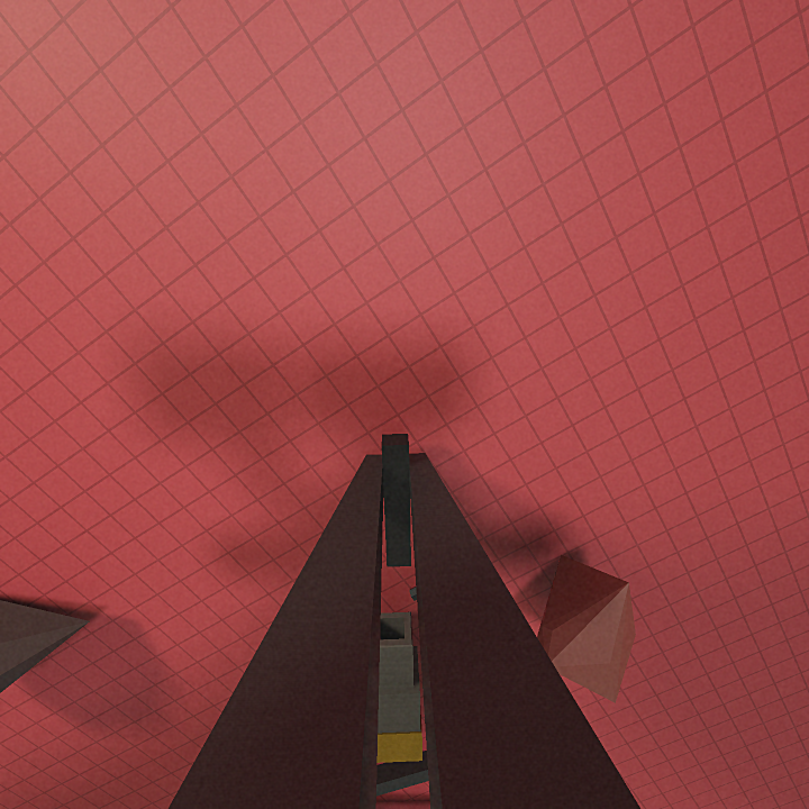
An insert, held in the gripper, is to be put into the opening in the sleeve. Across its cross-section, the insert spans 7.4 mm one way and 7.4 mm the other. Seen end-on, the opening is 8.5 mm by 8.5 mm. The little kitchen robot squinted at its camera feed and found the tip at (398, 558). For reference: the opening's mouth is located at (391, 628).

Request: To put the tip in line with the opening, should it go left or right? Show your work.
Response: Tip at (398, 558), opening at (391, 628)
Gap along the axis ≈ 29.0 mm
Pushed straight in, it lands at (401, 628)
Its miss has a component of 9.4 px right
Scale that way ≈ 2.97 px/mm
Offset = 9.4 / 2.97 = 3.2 mm
So: left
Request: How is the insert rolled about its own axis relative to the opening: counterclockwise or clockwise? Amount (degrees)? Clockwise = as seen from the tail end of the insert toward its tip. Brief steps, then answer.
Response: Across its tip, its midline runs from (387, 558) to (410, 557)
Matched to the opening, that would run from (387, 558) to (410, 557)
So it's rolled about 0°
So: 0°
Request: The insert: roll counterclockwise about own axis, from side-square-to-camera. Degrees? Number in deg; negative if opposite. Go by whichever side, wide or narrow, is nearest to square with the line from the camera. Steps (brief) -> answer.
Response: Across its tip, its midline runs from (387, 558) to (410, 557)
Square to the camera, that would run from (387, 558) to (410, 557)
So it's rolled about 0°
So: 0
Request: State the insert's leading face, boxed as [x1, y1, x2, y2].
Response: [386, 549, 411, 567]
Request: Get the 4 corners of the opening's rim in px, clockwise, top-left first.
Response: (379, 618), (404, 617), (404, 638), (378, 639)
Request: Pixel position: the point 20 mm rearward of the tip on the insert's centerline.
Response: (397, 503)
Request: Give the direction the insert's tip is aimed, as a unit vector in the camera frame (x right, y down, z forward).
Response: [0.02, 0.94, 0.34]
